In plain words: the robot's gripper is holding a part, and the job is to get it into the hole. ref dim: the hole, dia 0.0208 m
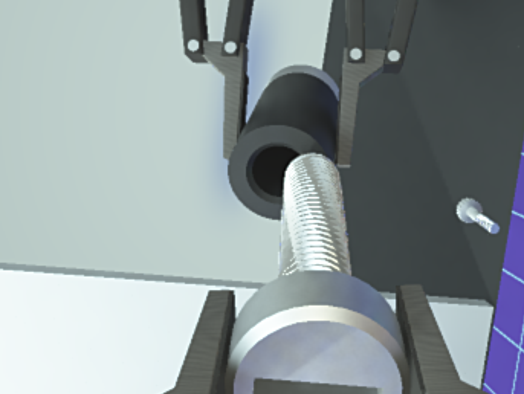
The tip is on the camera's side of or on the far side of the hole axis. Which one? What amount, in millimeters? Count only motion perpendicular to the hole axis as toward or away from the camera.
Camera's side, 3 mm

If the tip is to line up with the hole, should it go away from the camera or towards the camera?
Away

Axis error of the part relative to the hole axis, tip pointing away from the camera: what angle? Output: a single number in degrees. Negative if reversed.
3
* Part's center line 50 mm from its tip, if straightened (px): (297, 250)
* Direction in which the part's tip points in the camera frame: [-0.01, -0.29, 0.96]
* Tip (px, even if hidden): (312, 177)

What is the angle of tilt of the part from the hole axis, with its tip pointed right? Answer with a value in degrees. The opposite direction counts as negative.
-5
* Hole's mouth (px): (279, 173)
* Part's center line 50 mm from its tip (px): (314, 245)
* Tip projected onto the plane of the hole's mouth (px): (313, 174)
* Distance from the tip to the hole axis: 12 mm
